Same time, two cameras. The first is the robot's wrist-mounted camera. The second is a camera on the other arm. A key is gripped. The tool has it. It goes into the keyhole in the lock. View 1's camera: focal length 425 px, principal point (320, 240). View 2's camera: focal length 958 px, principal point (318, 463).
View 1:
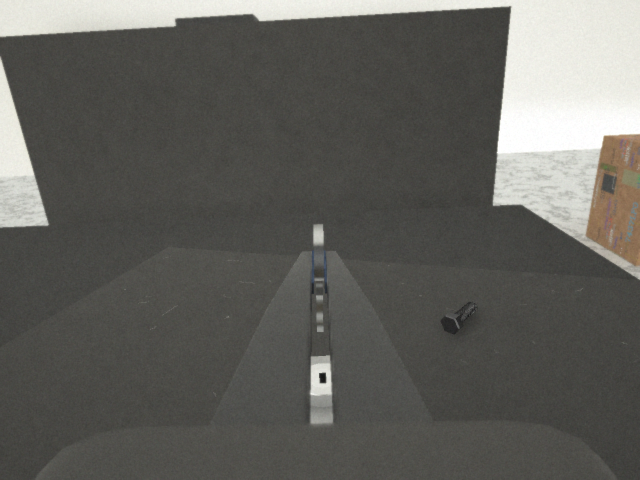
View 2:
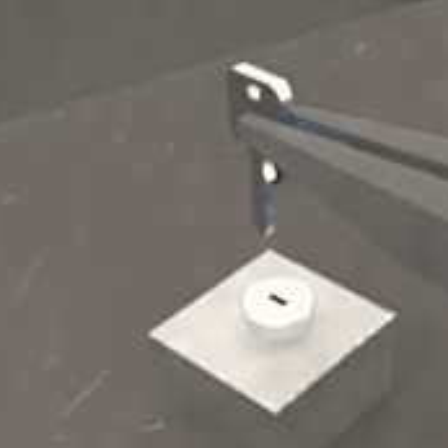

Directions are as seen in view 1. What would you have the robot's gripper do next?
Tilt the key's rear end 2° to the left, pivoting on its leading end. Move the key 3 mm nearer to the camera. Then push it straight in.
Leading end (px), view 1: (320, 330)
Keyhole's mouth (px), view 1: (322, 378)
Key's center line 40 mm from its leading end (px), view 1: (318, 244)
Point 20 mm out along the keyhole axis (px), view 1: (320, 339)
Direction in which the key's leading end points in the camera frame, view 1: [0.02, 0.94, 0.34]
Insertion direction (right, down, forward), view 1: [0.05, 0.94, 0.35]
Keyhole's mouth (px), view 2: (278, 300)
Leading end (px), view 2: (265, 233)
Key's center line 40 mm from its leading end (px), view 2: (259, 98)
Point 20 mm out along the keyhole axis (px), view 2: (274, 244)
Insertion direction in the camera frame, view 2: [0.02, 0.66, 0.75]
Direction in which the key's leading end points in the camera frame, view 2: [0.00, 0.68, 0.73]
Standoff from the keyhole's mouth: 22 mm
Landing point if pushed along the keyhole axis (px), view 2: (270, 295)
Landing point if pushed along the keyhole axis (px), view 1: (322, 373)
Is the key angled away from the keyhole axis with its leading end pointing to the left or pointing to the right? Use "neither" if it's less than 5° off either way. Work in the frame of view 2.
neither
